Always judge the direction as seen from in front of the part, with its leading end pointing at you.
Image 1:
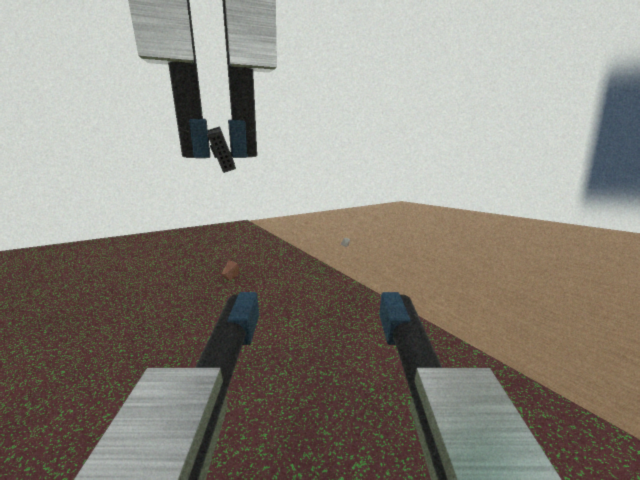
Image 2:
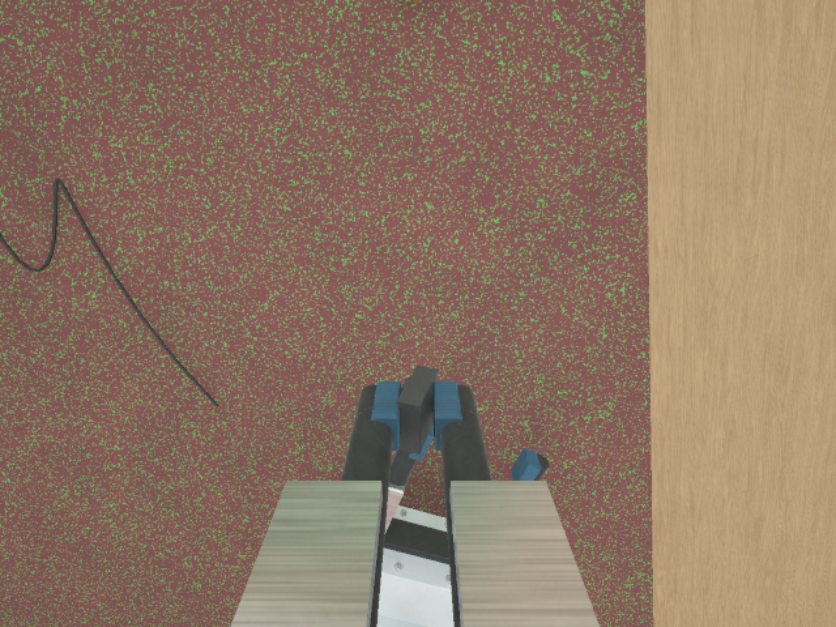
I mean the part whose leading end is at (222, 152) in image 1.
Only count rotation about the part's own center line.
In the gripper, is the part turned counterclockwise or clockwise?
Counterclockwise
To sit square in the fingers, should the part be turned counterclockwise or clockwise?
Clockwise
